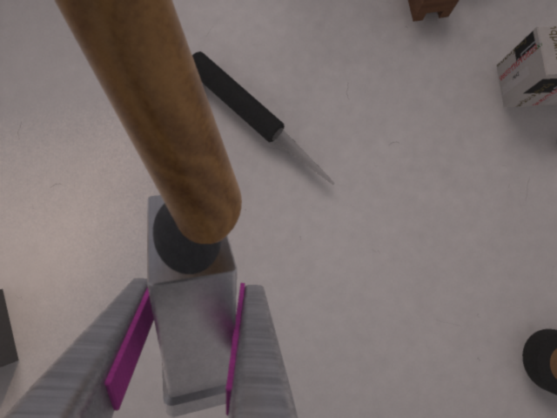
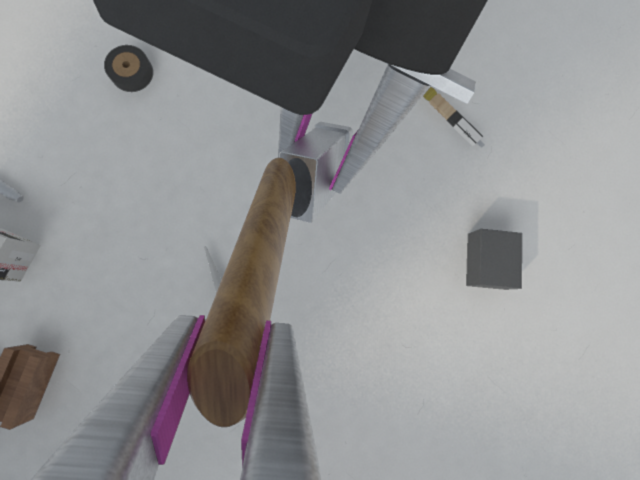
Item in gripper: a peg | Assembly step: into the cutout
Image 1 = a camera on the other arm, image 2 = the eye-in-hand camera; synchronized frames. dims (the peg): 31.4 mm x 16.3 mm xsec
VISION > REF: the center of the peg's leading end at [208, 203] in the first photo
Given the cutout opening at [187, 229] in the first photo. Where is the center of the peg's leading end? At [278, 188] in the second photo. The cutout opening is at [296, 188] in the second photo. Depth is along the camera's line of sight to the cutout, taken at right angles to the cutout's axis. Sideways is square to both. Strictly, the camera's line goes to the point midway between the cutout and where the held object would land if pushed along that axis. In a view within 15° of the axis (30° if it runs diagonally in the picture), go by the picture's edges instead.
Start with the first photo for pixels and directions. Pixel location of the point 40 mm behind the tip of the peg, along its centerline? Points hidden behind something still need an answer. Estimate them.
[127, 20]

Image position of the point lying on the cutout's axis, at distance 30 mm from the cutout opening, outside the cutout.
[178, 116]

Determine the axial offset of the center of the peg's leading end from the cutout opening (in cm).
0.95 cm

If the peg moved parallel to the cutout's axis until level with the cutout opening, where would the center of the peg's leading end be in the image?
[209, 234]

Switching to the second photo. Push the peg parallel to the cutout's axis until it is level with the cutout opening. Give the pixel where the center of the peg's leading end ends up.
[286, 181]

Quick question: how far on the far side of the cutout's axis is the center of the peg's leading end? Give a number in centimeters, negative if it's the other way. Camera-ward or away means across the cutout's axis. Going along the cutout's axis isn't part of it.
+0.11

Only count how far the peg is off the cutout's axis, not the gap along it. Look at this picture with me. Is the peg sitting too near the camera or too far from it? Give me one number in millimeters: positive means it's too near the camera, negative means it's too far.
-1.1 mm

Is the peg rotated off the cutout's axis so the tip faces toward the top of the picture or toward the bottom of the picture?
Up

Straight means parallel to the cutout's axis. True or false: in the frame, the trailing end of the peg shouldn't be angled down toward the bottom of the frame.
True

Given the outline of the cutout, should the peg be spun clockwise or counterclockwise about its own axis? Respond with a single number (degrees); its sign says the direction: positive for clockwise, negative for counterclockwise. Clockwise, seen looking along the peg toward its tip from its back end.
-1

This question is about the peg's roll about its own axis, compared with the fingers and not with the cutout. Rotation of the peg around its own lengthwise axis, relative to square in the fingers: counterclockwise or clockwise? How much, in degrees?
Clockwise, 1°

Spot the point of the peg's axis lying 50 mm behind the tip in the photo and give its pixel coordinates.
[262, 245]

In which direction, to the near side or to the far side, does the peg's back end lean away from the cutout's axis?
Near side

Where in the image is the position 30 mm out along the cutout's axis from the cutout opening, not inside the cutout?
[269, 214]

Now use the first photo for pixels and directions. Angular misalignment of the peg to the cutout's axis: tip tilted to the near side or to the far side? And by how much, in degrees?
0°

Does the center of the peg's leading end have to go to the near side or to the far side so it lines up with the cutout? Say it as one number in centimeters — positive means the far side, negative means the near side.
+0.26

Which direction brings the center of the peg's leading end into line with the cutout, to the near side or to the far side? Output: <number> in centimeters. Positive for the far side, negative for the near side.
+0.26
